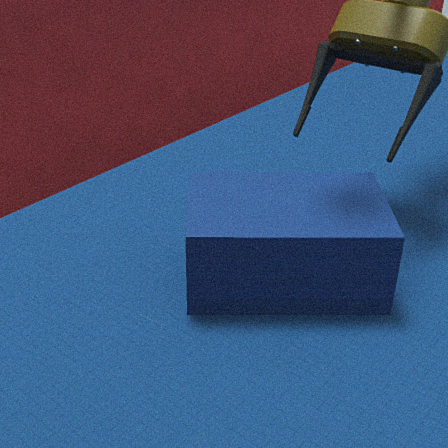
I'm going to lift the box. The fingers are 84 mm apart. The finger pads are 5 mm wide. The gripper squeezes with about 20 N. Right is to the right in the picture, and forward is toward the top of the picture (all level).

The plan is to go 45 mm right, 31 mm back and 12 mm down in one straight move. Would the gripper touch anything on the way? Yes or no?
No
